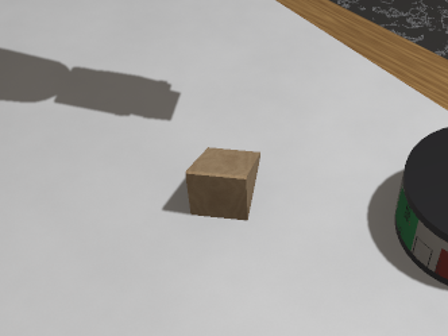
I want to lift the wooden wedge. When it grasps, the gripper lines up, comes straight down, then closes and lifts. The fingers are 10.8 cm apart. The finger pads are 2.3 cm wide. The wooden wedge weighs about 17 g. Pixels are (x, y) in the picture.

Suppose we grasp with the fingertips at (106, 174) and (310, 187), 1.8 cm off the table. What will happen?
It's held firmly, and lifts cleanly.
